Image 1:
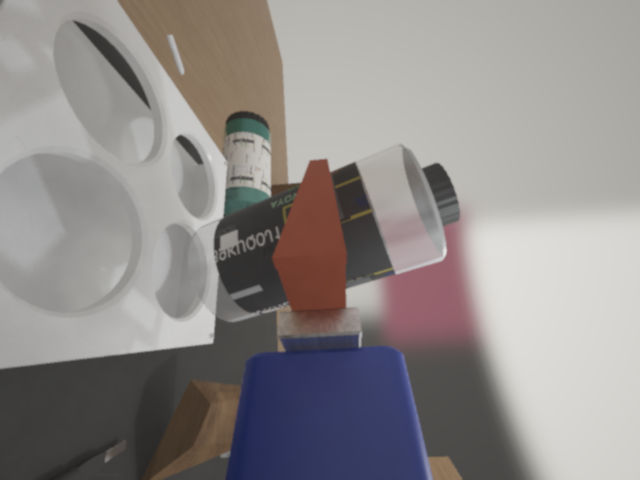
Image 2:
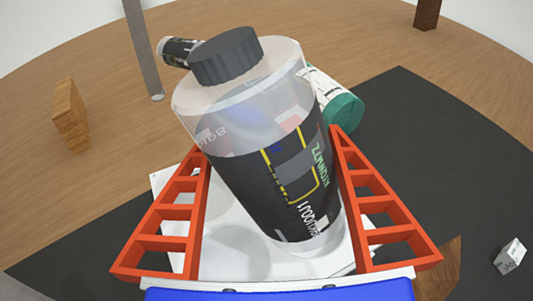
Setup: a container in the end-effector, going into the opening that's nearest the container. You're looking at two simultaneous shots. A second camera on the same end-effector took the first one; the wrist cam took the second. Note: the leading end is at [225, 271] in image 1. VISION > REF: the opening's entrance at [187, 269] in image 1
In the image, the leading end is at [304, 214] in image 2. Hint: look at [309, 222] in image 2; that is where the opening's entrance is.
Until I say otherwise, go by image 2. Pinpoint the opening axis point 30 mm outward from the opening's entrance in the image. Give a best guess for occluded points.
[313, 203]

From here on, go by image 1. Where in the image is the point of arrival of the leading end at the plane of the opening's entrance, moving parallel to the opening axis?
[174, 274]

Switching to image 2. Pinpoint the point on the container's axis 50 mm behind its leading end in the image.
[283, 172]

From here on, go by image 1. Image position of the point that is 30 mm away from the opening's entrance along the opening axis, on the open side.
[229, 266]

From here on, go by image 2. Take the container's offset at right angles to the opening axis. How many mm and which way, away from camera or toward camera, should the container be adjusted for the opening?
13 mm away from the camera.

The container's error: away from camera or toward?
Toward the camera.

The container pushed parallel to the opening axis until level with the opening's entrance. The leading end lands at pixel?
[300, 234]

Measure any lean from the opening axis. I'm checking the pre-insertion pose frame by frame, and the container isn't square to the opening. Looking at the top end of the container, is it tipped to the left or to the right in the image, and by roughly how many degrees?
To the left, about 19°

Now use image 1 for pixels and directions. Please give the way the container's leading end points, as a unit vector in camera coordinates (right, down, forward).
[-0.91, 0.33, 0.24]

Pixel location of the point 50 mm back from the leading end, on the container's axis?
[295, 246]

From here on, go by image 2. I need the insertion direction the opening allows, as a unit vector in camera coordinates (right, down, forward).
[0.03, 0.70, 0.71]

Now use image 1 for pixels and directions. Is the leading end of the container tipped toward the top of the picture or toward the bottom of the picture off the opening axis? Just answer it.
Down

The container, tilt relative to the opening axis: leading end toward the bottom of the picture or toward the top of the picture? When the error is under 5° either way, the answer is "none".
Down

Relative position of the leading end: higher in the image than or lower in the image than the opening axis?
Lower
